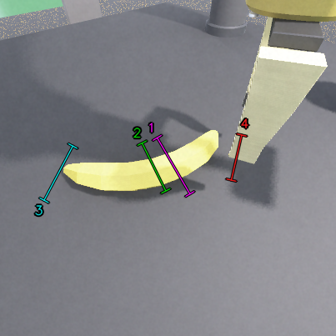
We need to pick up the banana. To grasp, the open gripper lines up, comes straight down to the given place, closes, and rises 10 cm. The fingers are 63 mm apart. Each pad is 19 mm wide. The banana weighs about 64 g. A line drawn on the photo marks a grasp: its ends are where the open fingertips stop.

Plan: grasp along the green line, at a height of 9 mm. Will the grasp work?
Yes.
